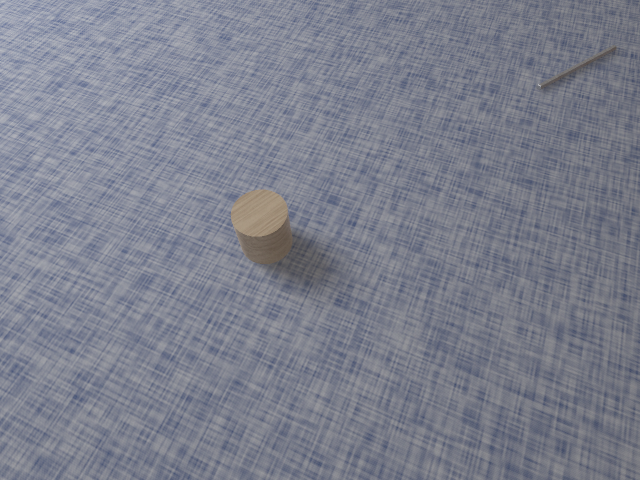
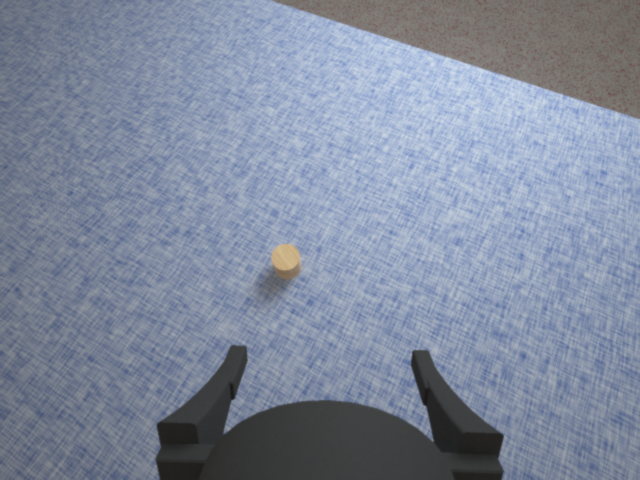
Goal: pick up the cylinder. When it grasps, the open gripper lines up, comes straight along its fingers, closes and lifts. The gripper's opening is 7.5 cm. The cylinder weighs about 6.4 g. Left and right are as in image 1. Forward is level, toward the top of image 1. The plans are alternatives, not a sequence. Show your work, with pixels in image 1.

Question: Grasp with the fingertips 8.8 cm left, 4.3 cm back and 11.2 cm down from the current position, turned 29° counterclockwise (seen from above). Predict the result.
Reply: Open fingertips: [223, 166] and [307, 288]
Their height above the table: 1.6 cm
Way in: clear.
The fingers overlap it by 1.3 cm from their tips.
Width at the pads: 2.3 cm
Once gripped, the pads press on it head-on.
Weight: about 6.4 g
Center of mass: [263, 227]
The pads can hold that.
Answer: It's held firmly, and lifts cleanly.

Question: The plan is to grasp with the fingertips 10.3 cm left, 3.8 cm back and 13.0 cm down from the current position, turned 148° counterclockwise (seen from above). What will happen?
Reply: Open fingertips: [188, 300] and [278, 180]
Their height above the table: -0.2 cm
Way in: a finger hits the table at [164, 303].
Answer: A finger hits the table on the way in.

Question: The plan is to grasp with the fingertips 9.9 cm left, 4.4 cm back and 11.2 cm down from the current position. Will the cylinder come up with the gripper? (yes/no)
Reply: Open fingertips: [240, 160] and [234, 307]
Their height above the table: 1.6 cm
Way in: clear.
The fingers overlap it by 1.4 cm from their tips.
Width at the pads: 2.3 cm
Once gripped, the pads press on it head-on.
Weight: about 6.4 g
Center of mass: [263, 227]
The pads can hold that.
Answer: yes
